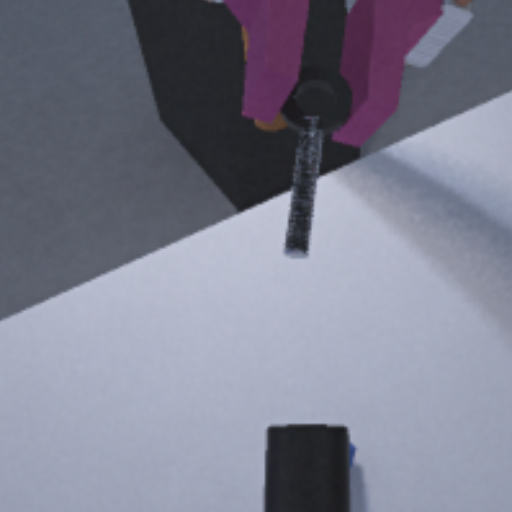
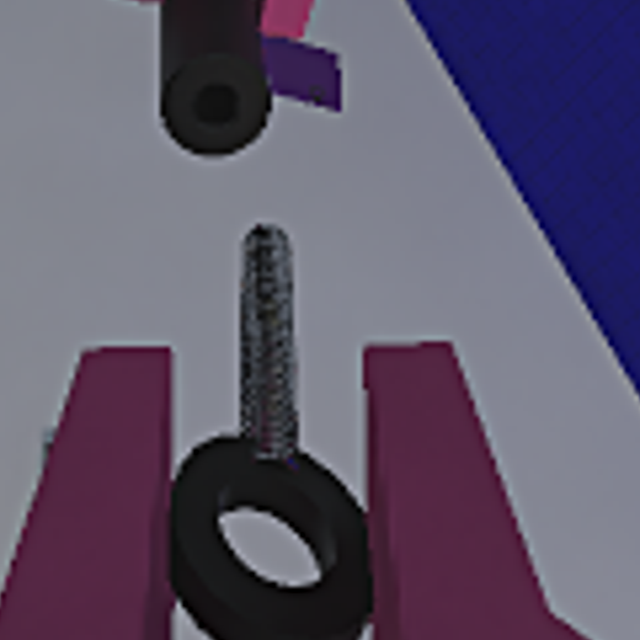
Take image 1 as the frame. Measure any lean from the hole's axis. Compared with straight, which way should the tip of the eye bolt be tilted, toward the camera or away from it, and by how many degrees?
Toward the camera, 3°
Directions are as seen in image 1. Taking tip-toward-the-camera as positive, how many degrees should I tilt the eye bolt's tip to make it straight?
3 degrees
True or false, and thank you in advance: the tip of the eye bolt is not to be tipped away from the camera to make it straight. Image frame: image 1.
True
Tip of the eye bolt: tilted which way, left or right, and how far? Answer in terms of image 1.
6° to the left
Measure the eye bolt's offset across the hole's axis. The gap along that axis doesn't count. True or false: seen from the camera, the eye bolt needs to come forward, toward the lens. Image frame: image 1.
False
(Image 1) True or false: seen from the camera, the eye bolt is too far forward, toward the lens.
True
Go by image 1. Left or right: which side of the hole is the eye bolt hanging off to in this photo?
left
